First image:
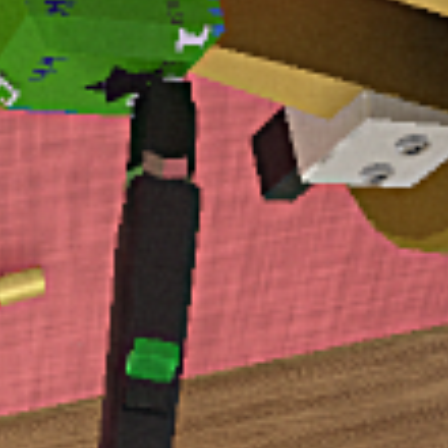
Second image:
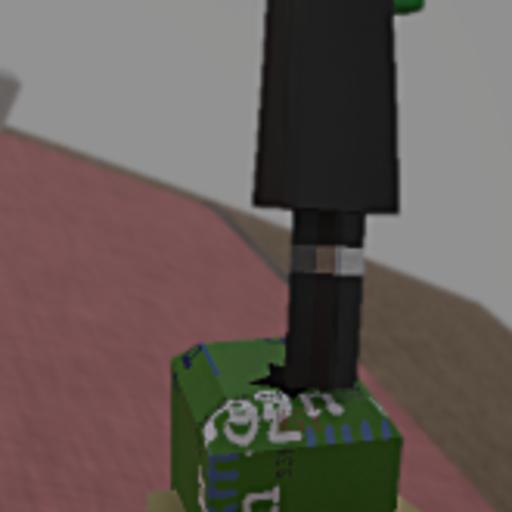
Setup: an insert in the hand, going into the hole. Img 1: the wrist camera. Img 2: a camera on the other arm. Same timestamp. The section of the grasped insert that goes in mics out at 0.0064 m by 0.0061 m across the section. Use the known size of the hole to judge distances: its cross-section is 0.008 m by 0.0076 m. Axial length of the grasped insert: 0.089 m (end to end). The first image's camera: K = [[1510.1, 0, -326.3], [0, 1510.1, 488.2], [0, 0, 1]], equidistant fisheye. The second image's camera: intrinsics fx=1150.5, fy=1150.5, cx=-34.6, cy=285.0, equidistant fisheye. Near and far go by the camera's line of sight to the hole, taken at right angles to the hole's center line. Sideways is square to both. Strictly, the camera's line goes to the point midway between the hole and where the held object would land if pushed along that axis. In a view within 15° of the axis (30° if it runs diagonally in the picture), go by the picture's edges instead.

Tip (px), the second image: [317, 387]
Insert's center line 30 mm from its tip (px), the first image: [143, 366]
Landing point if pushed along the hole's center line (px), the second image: [316, 398]
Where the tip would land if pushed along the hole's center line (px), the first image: [165, 82]
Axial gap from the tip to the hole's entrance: 1.0 mm
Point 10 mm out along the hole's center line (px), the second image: [297, 269]
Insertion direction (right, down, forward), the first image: [-0.05, -0.97, 0.23]
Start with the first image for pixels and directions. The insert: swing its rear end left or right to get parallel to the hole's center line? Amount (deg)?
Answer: Right, 12 degrees
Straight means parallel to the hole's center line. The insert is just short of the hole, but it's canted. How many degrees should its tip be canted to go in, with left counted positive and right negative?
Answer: +12°
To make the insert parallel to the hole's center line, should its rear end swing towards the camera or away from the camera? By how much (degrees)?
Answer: Away, 14 degrees
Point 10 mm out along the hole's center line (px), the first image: [141, 179]
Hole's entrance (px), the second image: [294, 379]
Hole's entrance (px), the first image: [124, 84]
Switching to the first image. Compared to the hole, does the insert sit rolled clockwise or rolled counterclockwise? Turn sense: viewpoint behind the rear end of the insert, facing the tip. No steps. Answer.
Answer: Counterclockwise
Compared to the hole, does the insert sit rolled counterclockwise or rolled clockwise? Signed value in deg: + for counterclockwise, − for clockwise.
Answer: 15
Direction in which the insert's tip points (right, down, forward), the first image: [0.23, -0.90, 0.36]
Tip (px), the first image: [167, 92]
